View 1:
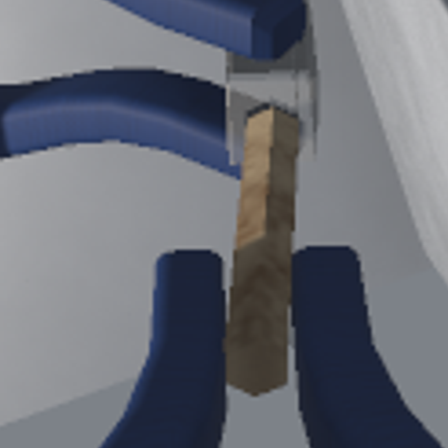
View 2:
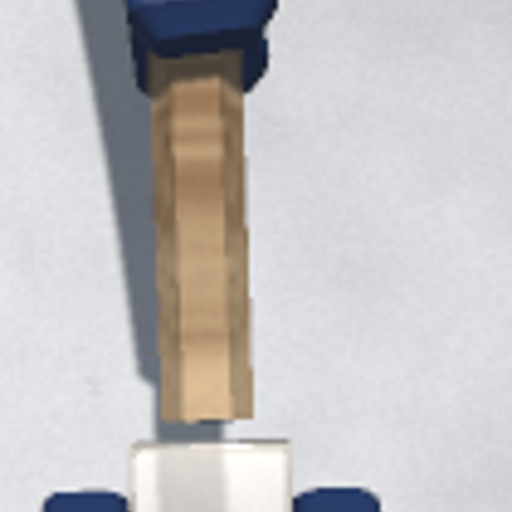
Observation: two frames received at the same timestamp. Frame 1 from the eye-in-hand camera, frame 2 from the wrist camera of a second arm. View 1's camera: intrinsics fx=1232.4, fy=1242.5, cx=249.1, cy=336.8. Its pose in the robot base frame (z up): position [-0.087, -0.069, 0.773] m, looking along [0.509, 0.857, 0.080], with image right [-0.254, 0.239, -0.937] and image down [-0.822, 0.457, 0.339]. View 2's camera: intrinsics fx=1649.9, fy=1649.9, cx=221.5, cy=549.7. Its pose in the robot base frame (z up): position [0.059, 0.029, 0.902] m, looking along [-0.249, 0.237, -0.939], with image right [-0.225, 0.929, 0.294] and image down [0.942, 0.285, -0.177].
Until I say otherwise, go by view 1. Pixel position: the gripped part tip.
(273,132)
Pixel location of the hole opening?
(272,124)
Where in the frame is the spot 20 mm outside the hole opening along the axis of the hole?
(279,220)
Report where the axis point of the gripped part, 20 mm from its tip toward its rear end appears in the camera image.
(265,227)
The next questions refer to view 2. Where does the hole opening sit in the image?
(210,445)
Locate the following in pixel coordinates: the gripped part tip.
(208,420)
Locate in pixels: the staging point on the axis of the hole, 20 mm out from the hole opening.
(207,207)
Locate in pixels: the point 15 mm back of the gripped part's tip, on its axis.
(201,239)
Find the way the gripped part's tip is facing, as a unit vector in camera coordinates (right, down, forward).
[0.04, 1.00, 0.06]
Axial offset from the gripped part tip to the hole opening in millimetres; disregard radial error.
2.1 mm
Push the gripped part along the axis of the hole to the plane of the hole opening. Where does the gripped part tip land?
(208,445)
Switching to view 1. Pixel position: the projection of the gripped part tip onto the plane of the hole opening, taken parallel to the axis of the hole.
(272,123)
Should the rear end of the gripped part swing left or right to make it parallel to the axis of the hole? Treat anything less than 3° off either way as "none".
right
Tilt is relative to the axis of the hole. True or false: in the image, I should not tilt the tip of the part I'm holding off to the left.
False
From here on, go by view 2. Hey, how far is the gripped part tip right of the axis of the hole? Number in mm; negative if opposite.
-0.2
